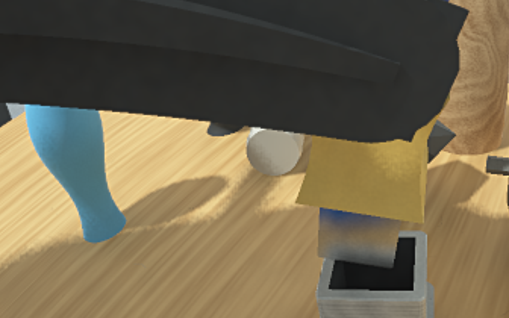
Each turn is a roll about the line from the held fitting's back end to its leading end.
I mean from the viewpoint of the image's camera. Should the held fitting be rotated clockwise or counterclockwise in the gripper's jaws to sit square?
Counterclockwise

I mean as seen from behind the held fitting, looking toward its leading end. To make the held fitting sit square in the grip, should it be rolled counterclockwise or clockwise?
Counterclockwise
